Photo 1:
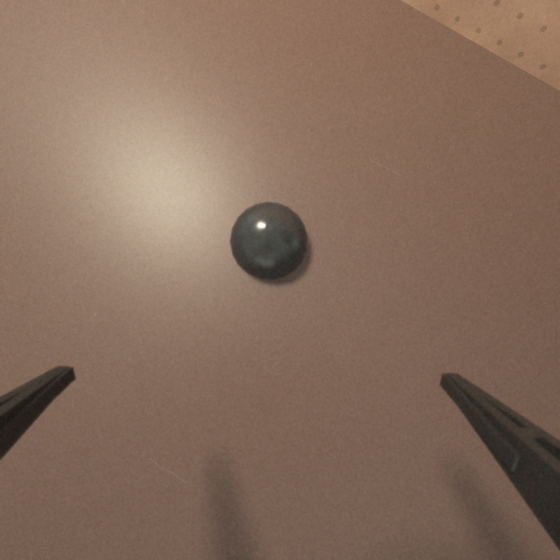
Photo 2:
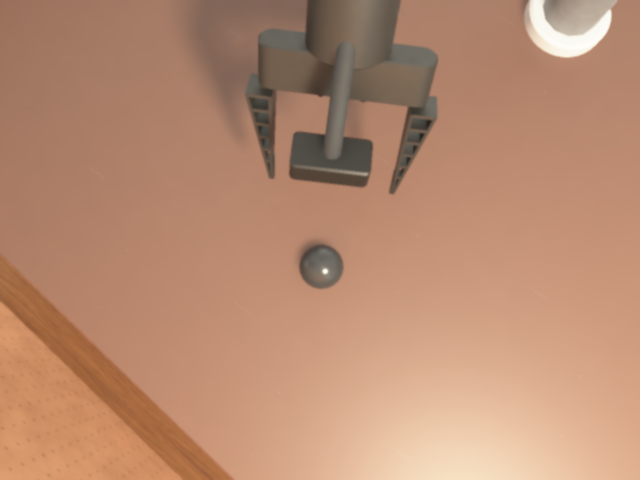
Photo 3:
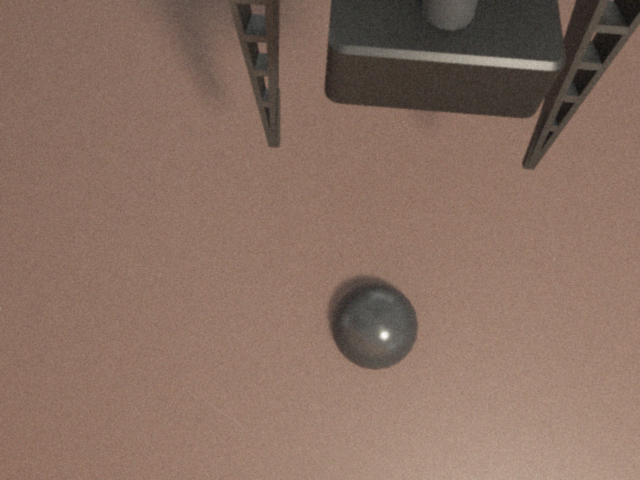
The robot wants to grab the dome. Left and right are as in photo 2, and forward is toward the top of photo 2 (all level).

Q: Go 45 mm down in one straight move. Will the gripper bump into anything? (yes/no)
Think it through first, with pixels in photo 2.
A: Path of the gripper's tip: (331, 184) to (330, 196)
Height above the table: 76 mm to 31 mm
Nothing is in the way.
Answer: no
